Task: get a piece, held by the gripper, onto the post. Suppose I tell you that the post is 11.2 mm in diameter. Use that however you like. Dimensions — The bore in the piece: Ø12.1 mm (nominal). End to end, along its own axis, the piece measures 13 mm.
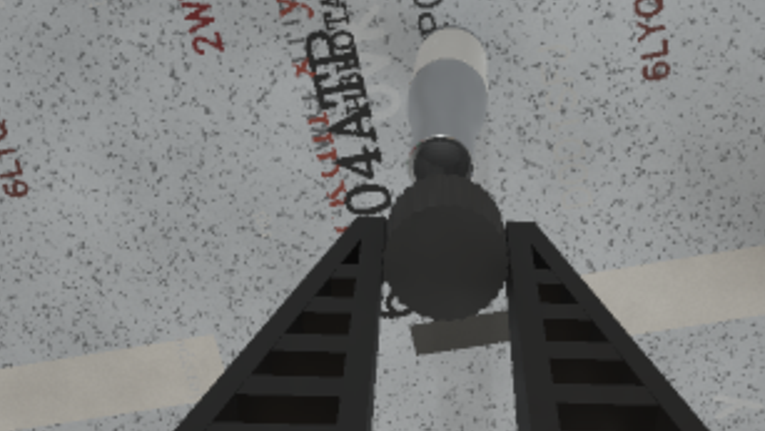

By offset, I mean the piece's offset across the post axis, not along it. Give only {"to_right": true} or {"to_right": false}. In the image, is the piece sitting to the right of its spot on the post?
{"to_right": true}
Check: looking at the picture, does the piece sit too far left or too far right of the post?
Too far right
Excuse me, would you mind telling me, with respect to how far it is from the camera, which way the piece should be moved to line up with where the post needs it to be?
Nearer the camera
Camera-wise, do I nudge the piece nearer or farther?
nearer
